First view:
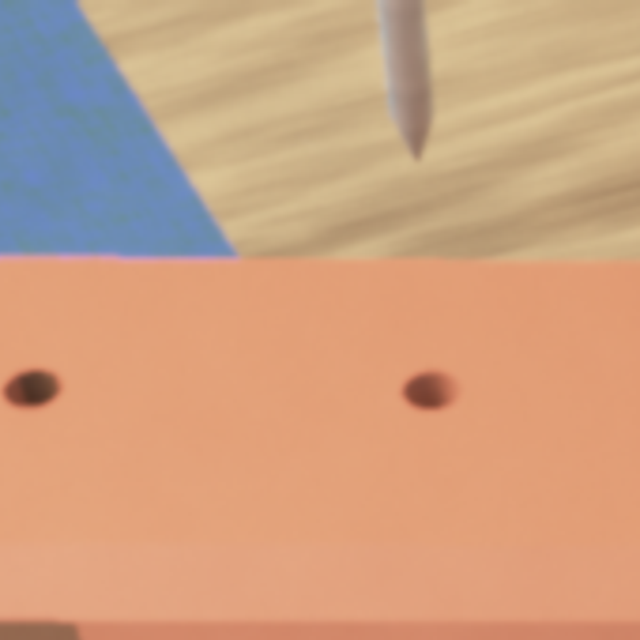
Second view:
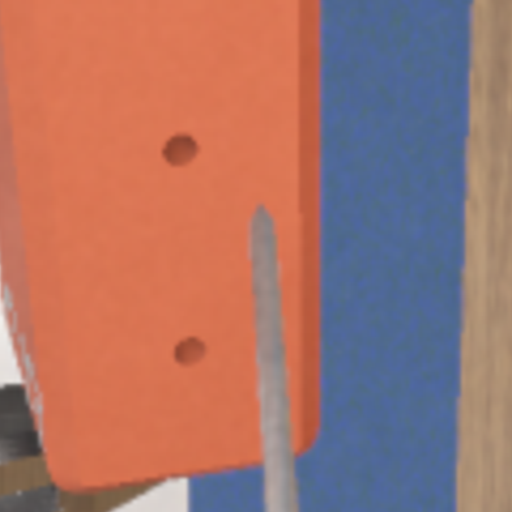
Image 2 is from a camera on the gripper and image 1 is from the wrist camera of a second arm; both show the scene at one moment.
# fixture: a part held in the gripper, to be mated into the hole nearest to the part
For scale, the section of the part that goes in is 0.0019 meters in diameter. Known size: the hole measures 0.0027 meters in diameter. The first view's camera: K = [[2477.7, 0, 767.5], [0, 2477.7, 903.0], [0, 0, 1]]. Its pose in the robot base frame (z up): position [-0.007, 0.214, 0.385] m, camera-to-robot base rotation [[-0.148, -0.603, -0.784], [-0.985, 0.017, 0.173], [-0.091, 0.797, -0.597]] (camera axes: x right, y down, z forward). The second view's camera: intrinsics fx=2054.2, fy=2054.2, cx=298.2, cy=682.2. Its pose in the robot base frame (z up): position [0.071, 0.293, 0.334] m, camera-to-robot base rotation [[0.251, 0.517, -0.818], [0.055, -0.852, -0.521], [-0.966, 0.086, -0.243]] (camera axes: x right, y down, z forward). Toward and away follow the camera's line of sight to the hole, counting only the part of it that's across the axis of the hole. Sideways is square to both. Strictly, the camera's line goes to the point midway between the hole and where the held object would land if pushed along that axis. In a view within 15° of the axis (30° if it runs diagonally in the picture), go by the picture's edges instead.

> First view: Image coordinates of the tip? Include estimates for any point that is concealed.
(417, 158)
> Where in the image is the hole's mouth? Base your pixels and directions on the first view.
(431, 390)
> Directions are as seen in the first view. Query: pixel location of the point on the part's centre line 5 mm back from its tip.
(408, 72)
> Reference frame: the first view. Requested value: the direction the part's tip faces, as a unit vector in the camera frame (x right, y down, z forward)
[-0.05, 0.43, 0.90]
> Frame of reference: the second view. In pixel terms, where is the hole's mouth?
(180, 150)
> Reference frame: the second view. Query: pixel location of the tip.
(260, 204)
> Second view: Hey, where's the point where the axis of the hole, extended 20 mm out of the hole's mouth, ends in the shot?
(244, 287)
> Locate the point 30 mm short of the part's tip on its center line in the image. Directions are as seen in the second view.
(278, 463)
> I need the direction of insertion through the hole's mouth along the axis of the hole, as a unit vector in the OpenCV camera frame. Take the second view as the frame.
[-0.26, -0.65, 0.72]
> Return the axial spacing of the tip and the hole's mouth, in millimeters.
9 mm
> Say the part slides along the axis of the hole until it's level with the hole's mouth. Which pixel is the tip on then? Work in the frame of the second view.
(229, 143)
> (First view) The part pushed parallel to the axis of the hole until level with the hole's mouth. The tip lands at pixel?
(437, 335)
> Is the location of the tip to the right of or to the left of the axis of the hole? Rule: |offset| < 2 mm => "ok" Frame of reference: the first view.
ok
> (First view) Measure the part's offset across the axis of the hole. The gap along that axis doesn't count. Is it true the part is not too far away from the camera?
No
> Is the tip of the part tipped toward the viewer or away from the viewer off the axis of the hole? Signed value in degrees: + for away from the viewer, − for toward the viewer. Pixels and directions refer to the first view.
12
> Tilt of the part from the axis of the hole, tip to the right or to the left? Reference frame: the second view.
Right
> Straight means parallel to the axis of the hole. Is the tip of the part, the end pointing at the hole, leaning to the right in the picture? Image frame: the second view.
Yes
